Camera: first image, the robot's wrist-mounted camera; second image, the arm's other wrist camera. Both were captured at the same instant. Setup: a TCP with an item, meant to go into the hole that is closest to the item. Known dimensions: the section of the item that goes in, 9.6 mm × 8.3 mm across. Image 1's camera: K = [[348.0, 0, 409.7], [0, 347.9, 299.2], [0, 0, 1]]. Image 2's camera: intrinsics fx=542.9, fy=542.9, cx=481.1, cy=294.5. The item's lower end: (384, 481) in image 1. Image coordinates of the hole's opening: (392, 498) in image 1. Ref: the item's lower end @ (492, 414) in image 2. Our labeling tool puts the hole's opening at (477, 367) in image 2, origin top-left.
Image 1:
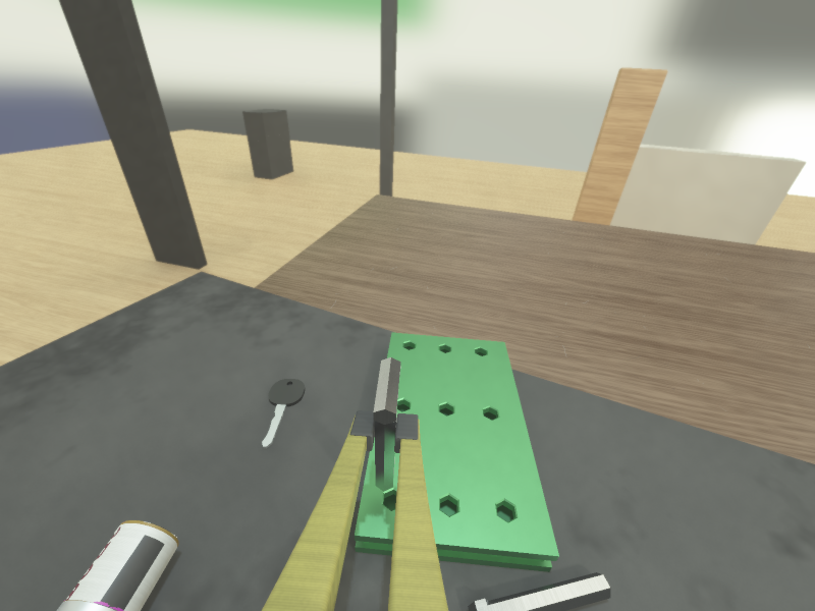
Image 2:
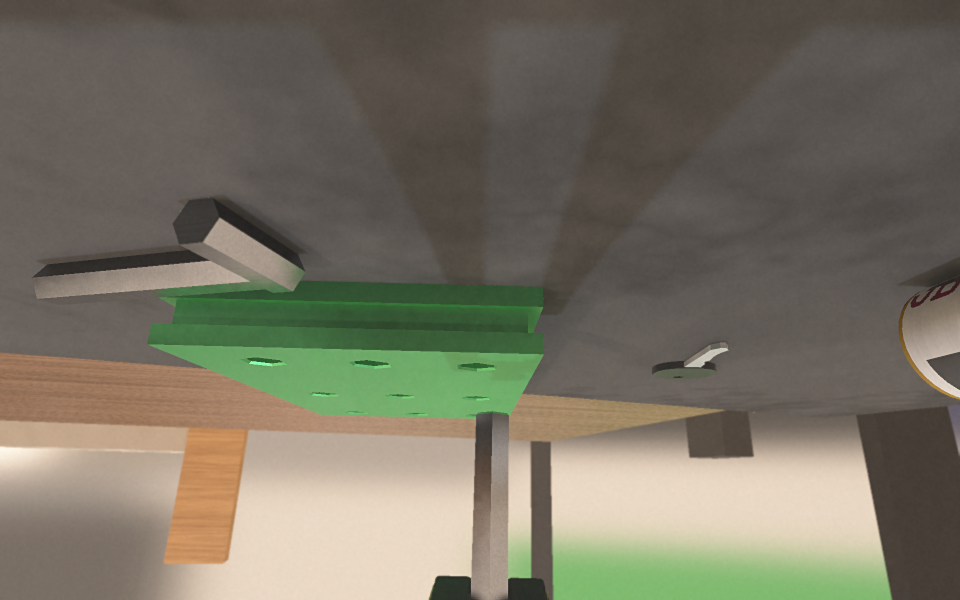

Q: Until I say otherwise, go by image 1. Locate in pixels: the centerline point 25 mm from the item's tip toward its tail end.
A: (385, 454)
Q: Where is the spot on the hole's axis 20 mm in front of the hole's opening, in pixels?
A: (393, 475)
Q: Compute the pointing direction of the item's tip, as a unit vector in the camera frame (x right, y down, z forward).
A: [-0.05, 0.80, 0.60]
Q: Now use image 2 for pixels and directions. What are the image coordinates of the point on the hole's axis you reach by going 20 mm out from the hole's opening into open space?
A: (475, 446)
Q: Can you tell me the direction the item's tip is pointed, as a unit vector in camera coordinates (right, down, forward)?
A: [0.03, -0.92, 0.39]
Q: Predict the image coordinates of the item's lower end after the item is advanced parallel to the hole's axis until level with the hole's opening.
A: (493, 368)
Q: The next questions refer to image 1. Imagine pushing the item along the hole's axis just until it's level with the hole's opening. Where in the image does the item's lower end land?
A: (384, 495)
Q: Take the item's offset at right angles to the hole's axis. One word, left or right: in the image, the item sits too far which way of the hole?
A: left
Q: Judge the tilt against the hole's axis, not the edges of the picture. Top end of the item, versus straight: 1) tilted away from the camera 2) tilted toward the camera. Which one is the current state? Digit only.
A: 2
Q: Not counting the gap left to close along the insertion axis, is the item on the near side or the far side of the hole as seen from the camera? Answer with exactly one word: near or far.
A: far
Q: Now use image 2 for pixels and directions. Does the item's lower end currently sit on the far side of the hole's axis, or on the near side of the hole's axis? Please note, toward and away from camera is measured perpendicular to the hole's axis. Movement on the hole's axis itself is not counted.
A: far side
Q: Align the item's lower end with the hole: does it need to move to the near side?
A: yes
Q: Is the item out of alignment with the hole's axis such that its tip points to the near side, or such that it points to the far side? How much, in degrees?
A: 4° to the far side
